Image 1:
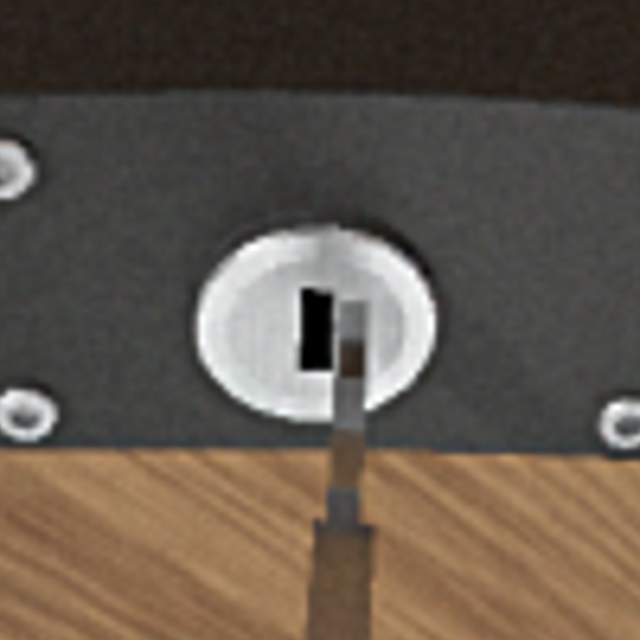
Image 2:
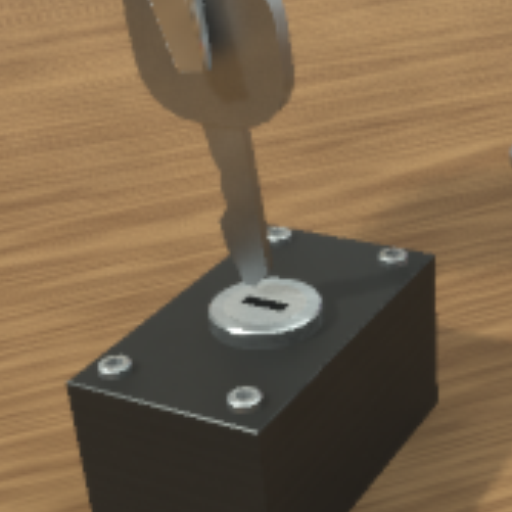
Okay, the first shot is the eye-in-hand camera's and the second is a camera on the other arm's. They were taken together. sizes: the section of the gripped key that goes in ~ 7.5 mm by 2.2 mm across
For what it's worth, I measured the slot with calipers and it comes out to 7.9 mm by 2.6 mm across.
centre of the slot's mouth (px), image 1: (316, 331)
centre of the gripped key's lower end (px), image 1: (353, 312)
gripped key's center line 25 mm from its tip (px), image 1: (340, 557)
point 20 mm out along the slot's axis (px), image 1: (339, 517)
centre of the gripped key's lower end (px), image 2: (253, 282)
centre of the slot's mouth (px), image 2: (265, 303)
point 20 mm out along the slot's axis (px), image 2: (253, 189)
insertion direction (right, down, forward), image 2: [0.06, 0.86, 0.51]
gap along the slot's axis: 2.1 mm
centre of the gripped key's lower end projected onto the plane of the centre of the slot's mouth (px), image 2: (254, 293)
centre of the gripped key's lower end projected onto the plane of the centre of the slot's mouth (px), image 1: (350, 295)
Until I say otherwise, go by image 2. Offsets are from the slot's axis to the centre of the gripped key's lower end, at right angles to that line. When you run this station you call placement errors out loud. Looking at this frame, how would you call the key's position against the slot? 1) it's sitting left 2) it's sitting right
1
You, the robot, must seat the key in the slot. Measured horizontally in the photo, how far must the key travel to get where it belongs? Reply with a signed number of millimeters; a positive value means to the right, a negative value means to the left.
+1.6 mm
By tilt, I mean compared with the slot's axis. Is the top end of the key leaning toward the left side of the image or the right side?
Left side
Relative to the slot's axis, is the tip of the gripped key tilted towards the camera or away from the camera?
away
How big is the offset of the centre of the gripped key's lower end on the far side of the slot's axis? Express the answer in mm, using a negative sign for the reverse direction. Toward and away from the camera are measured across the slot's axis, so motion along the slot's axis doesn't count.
3.9
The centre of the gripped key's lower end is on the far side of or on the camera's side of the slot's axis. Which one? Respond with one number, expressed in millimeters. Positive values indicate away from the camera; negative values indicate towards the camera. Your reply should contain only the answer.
3.9
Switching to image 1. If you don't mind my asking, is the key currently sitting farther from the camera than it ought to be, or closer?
closer
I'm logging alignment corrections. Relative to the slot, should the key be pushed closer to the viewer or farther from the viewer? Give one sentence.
It should be pushed farther from the viewer.
